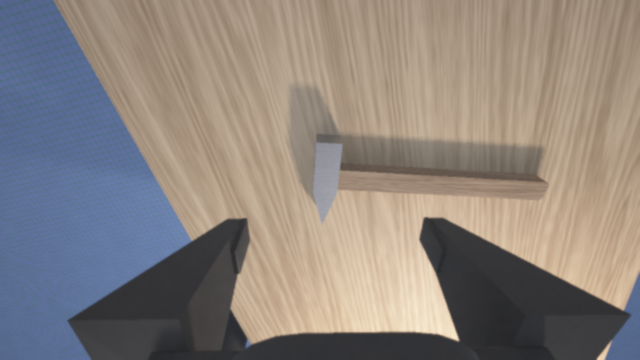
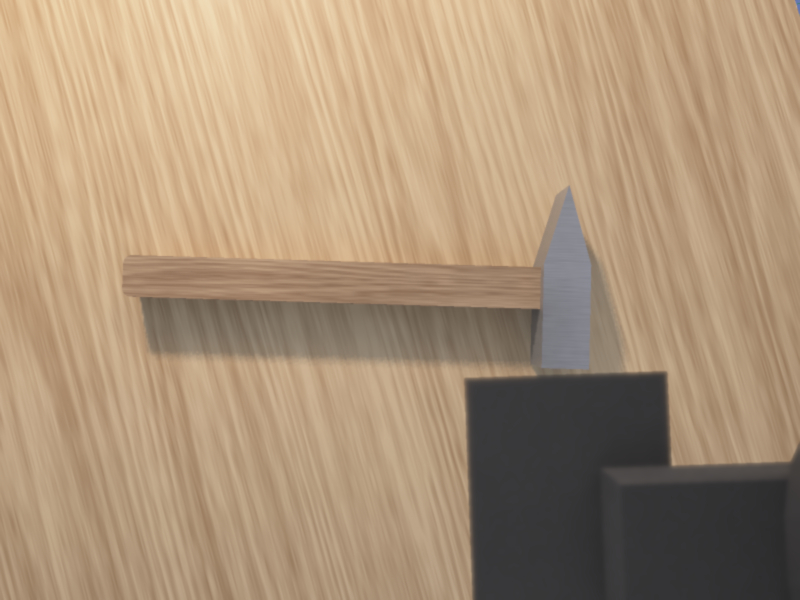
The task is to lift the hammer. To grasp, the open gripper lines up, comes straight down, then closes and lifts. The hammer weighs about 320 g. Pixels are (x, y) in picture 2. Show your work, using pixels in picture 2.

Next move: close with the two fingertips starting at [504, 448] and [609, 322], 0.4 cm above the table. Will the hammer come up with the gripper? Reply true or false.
Way in: clear.
The fingers overlap it by 1.8 cm from their tips.
They meet a corner or a slope.
That's too steep for friction to hold.
Answer: false
